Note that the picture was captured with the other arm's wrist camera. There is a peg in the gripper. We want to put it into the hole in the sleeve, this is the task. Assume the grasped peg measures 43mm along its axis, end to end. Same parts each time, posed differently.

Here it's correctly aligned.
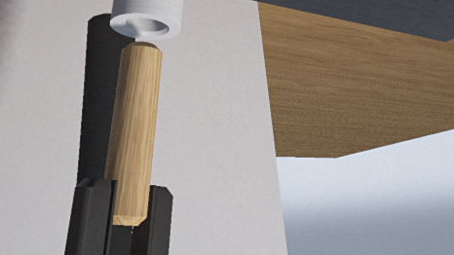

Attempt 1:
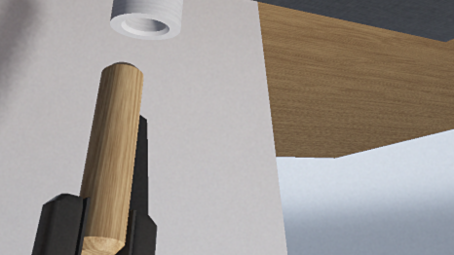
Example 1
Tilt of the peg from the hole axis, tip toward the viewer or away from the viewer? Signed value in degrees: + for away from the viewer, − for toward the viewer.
14.6
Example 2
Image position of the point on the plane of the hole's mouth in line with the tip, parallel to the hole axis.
(129, 25)

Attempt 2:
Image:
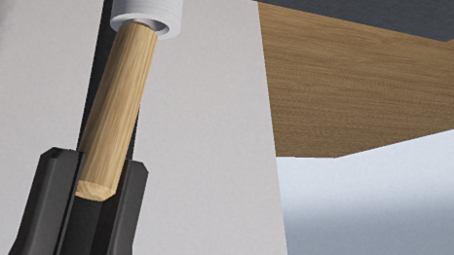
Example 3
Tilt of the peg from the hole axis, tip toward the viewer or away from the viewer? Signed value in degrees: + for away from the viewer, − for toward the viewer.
7.3
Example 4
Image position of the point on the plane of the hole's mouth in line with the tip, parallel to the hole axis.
(140, 25)
